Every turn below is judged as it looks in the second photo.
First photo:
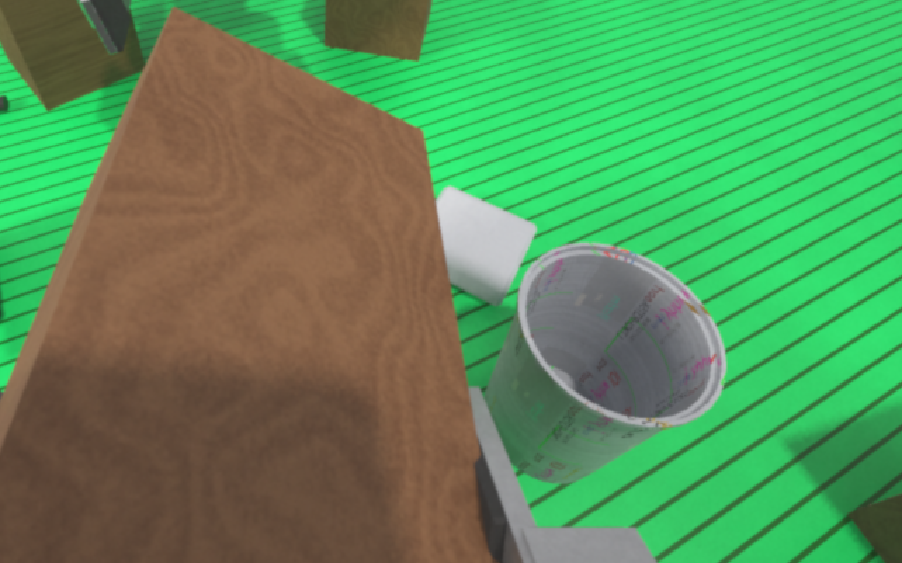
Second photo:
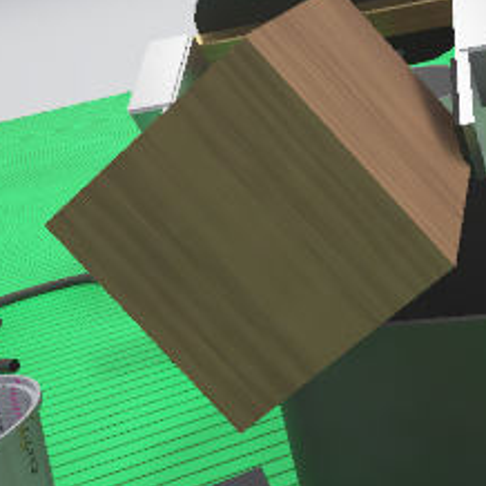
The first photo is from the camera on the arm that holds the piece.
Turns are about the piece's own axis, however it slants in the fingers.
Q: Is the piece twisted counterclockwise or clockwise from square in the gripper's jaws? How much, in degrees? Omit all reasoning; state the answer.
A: Counterclockwise, 30°
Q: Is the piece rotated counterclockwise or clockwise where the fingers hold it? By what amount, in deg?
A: Counterclockwise, 30°
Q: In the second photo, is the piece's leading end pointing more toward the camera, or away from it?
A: Toward
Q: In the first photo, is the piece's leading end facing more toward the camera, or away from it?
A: Away
